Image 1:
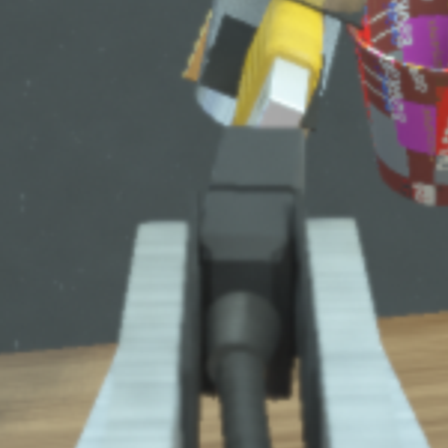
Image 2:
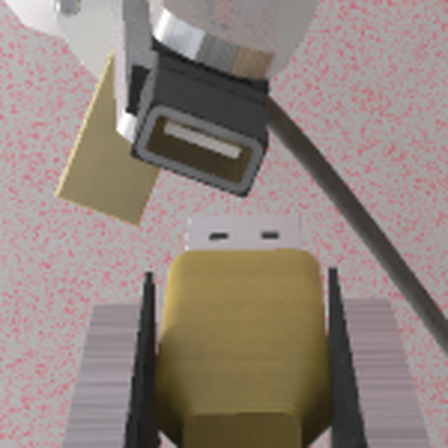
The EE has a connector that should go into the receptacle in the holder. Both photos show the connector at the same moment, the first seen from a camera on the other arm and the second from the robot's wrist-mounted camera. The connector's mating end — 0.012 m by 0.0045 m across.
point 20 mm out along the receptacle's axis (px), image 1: (278, 118)
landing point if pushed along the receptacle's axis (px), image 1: (250, 246)
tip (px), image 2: (245, 234)
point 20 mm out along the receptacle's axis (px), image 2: (195, 214)
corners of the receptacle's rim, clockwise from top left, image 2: (158, 112), (255, 148), (239, 185), (143, 150)
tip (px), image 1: (268, 146)
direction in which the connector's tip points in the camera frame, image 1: [-0.09, 0.25, -0.96]
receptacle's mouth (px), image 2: (199, 149)
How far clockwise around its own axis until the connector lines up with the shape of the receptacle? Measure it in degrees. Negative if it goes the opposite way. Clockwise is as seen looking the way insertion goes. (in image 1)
+23
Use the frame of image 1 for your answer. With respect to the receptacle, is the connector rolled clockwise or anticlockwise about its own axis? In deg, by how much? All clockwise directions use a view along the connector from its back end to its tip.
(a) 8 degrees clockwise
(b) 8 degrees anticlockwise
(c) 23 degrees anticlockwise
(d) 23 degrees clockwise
c
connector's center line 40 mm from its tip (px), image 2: (242, 431)
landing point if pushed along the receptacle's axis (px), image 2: (244, 153)
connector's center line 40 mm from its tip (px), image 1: (286, 24)
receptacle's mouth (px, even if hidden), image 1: (264, 198)
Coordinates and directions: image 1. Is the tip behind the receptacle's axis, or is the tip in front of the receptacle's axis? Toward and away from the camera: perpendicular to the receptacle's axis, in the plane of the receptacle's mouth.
behind
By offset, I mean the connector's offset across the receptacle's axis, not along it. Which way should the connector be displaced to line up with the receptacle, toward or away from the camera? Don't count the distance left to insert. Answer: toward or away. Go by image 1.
toward
